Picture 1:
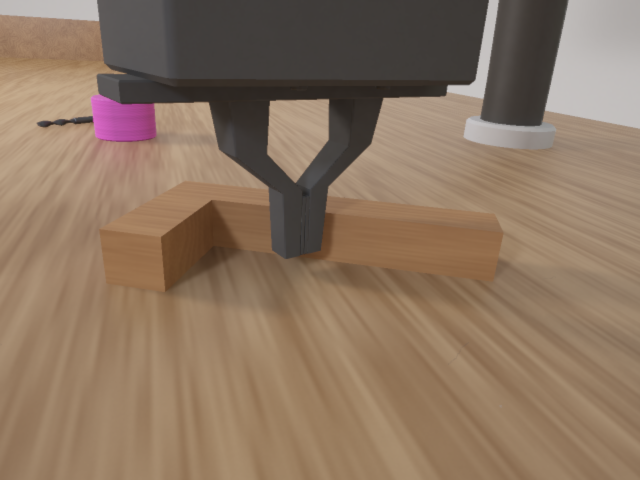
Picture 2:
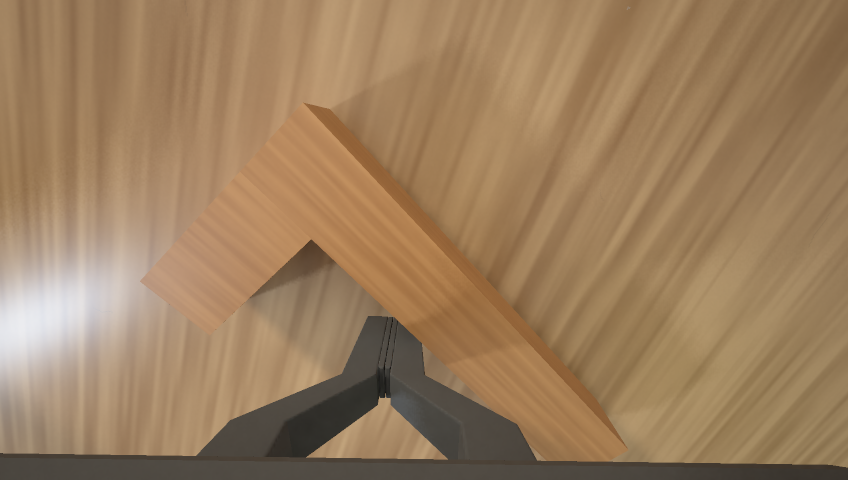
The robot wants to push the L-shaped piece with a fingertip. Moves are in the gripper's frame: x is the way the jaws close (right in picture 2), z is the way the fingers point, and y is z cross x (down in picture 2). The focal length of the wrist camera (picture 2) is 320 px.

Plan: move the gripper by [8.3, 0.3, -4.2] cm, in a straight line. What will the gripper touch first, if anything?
The L-shaped piece

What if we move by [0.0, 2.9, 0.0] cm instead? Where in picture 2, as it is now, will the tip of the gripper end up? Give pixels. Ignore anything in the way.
[395, 399]

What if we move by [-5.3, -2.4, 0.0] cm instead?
[222, 260]
